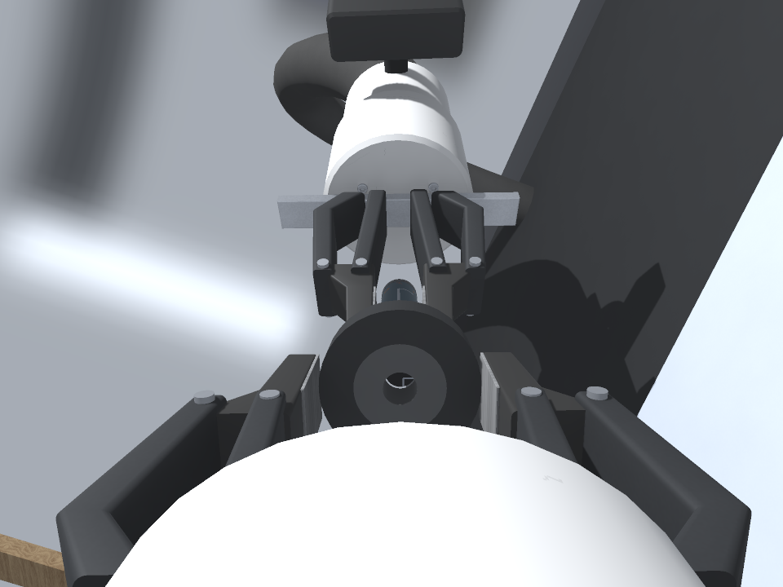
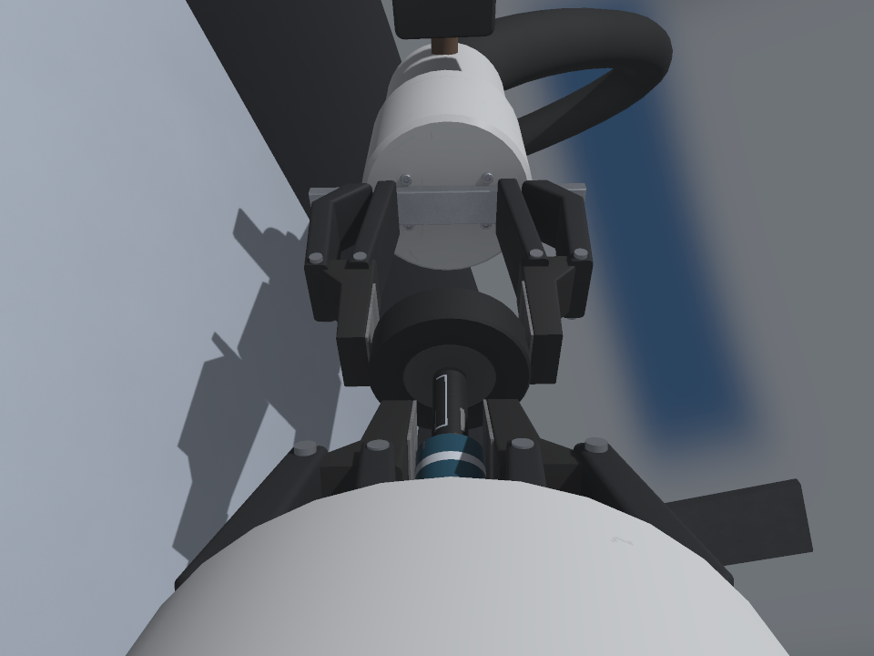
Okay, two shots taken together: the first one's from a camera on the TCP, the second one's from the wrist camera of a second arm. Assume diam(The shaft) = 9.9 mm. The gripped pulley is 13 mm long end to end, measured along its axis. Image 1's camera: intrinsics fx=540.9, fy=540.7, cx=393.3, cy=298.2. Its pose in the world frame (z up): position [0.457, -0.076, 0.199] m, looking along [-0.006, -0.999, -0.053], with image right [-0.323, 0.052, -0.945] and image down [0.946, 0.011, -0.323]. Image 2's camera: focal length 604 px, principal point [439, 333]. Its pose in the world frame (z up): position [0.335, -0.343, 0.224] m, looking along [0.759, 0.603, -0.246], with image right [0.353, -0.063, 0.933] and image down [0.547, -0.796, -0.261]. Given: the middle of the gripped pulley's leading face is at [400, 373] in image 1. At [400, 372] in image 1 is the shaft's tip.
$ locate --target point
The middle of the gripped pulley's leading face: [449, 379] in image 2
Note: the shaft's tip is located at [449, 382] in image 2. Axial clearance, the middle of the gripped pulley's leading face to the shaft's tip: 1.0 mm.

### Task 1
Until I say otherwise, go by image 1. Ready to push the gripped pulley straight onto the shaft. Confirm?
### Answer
Yes. It's lined up and straight, so guide it straight on.
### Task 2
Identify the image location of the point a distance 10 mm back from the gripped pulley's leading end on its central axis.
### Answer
[400, 385]
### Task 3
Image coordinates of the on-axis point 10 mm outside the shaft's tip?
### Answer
[400, 384]
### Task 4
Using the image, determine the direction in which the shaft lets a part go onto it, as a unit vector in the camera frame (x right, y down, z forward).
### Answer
[0.01, -0.22, 0.98]
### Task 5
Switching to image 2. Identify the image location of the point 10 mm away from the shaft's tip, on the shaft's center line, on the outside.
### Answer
[449, 358]
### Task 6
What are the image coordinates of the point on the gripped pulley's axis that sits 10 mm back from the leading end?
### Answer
[449, 356]
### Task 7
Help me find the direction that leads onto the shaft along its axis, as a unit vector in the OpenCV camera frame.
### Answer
[0.00, 0.65, -0.76]
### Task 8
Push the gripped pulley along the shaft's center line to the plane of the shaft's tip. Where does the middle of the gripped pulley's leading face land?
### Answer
[449, 381]
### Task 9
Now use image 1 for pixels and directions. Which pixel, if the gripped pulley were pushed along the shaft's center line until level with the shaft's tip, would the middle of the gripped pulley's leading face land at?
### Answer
[400, 372]
